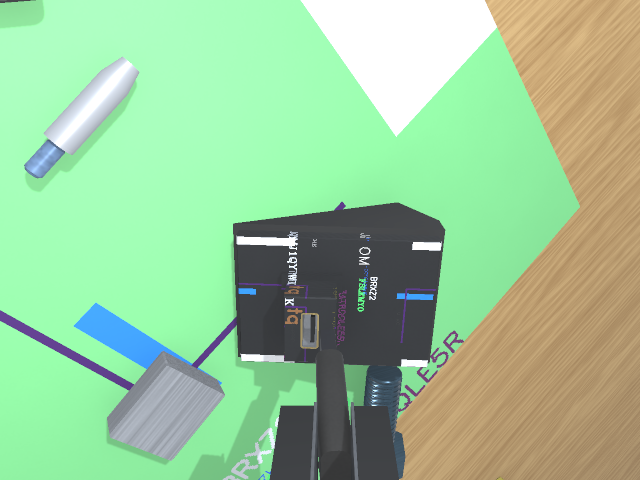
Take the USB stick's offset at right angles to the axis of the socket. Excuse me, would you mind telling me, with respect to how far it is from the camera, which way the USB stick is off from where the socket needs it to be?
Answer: Too near the camera

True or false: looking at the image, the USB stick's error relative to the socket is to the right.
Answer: True

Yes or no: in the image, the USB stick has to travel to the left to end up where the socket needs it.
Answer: Yes

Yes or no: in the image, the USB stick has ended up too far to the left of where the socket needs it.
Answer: No

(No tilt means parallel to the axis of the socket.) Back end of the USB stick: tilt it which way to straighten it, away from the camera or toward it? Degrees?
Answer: Toward the camera, 5.7°

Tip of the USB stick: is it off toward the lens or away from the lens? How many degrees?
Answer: Toward the lens, 5.7°

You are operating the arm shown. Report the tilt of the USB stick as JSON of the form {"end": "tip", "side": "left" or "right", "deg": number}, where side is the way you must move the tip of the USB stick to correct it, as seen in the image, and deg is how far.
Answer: {"end": "tip", "side": "right", "deg": 3.2}

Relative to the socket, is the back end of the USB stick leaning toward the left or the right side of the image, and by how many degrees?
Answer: Toward the right side, 3.2 degrees

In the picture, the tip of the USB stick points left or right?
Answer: left
